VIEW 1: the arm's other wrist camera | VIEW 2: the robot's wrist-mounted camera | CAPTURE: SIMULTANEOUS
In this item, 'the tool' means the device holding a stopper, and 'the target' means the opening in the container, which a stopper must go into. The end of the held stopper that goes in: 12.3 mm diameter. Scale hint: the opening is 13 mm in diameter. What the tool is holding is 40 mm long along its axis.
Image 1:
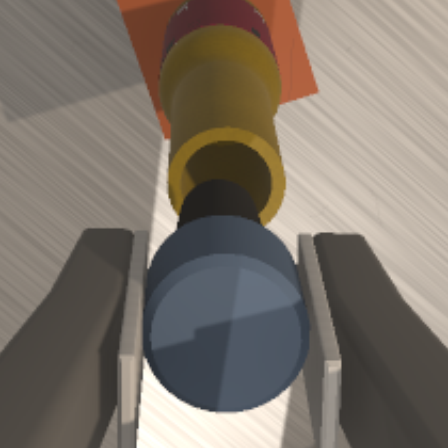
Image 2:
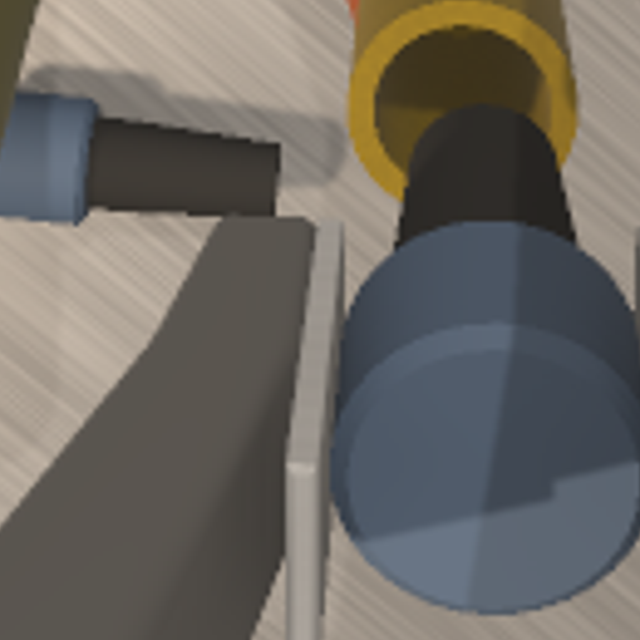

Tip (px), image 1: (218, 216)
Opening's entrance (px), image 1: (226, 184)
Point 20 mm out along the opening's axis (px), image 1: (229, 236)
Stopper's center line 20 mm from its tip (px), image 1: (221, 269)
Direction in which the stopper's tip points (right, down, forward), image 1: [0.04, -0.18, 0.98]
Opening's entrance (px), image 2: (462, 111)
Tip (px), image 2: (483, 174)
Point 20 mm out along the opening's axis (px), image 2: (465, 213)
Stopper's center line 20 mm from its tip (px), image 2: (488, 309)
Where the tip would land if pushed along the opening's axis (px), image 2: (480, 111)
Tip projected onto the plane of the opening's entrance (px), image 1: (216, 184)
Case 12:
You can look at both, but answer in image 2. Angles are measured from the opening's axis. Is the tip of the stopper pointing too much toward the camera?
Yes
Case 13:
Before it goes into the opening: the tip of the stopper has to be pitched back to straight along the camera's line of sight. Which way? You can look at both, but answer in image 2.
Away from the lens
